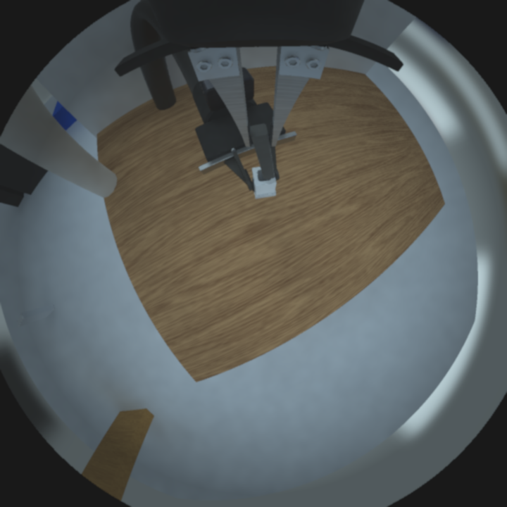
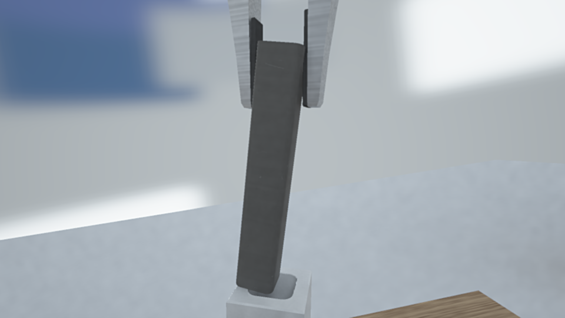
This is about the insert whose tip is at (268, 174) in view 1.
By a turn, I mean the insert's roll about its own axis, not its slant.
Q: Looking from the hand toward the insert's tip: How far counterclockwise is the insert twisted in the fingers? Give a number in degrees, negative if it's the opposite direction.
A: 7

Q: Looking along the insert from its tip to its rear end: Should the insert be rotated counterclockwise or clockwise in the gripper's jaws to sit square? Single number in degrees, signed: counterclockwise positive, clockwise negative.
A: 7

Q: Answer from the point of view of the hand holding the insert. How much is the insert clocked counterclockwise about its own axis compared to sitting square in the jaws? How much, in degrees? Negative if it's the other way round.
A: 7

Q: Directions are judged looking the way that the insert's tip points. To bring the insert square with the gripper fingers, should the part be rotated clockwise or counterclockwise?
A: clockwise
